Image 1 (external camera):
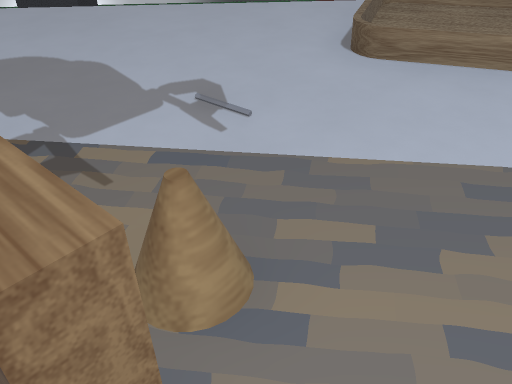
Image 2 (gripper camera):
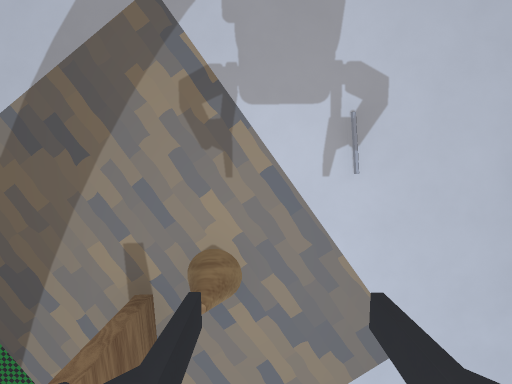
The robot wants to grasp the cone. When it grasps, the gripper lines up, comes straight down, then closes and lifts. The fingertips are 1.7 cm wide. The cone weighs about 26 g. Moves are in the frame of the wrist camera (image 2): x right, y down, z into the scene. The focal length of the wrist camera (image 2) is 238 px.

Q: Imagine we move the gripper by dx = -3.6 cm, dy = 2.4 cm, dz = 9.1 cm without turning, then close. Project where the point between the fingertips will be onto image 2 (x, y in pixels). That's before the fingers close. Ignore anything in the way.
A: (226, 283)

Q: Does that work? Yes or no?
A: Yes
